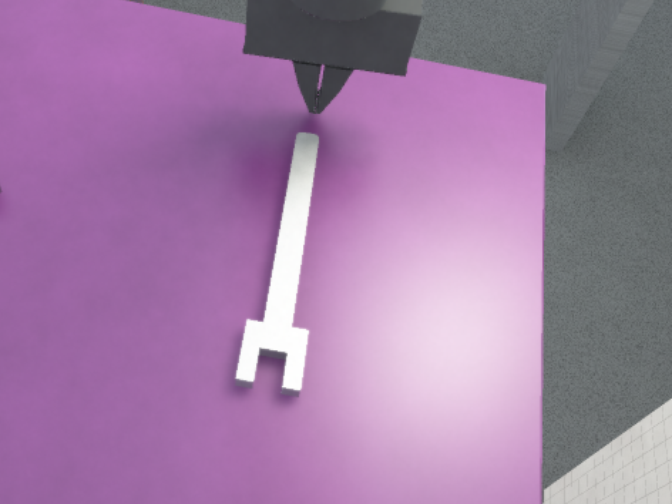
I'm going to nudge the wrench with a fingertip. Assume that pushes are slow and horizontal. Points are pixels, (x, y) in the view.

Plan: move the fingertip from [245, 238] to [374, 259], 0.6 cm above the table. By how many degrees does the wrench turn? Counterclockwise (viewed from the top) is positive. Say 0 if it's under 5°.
-36
